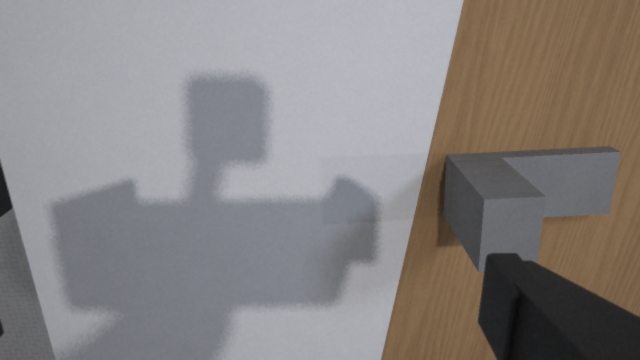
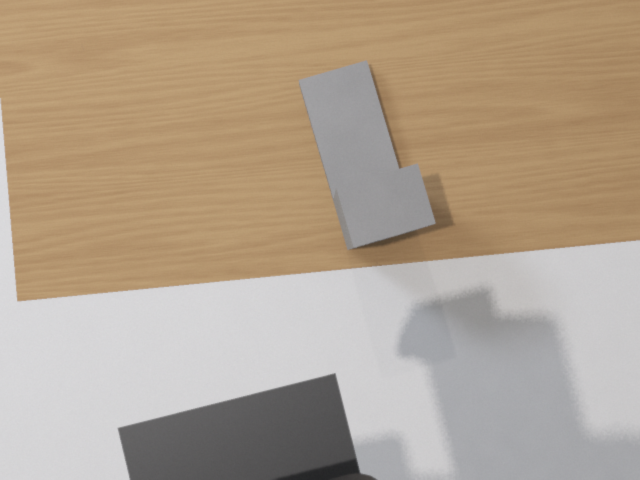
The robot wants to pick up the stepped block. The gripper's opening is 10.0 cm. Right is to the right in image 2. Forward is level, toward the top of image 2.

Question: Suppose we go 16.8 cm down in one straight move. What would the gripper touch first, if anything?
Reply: Nothing
